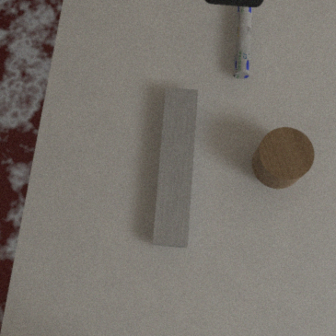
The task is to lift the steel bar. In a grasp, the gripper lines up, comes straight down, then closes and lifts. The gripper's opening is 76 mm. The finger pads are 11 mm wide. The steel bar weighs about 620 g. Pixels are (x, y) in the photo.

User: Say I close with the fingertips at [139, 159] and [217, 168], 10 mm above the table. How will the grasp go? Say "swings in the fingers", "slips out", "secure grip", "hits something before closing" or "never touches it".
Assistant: secure grip
